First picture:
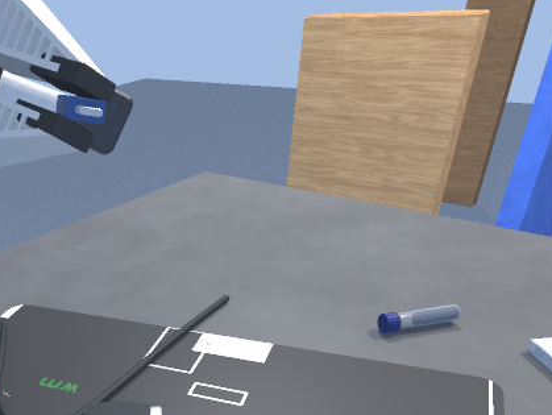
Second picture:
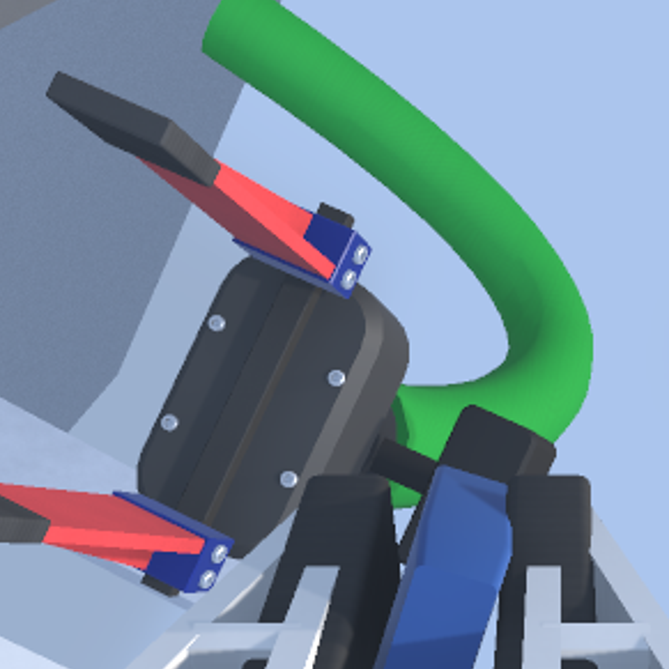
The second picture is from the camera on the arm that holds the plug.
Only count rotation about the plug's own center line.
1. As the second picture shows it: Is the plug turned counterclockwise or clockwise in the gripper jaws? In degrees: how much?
19 deg clockwise
